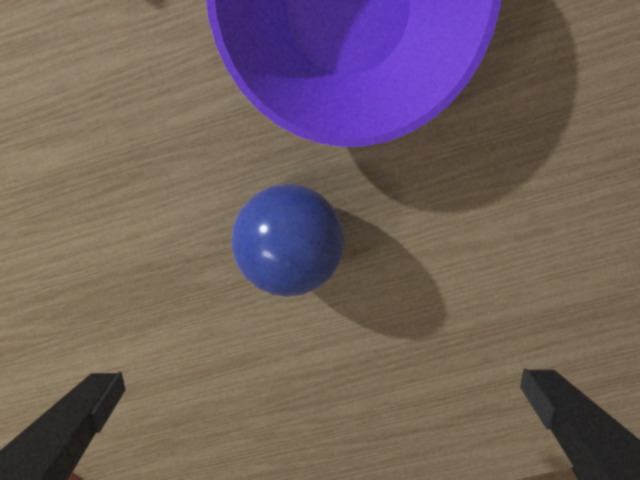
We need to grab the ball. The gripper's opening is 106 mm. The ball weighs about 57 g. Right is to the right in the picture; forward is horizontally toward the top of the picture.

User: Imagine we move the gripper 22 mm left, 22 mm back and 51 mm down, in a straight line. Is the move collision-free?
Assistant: Yes

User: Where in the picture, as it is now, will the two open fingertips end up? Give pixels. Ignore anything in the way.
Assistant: [132, 340] and [399, 338]

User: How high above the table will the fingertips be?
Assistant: 87 mm

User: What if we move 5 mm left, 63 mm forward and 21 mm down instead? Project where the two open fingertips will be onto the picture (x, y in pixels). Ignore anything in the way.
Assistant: [98, 129] and [508, 125]
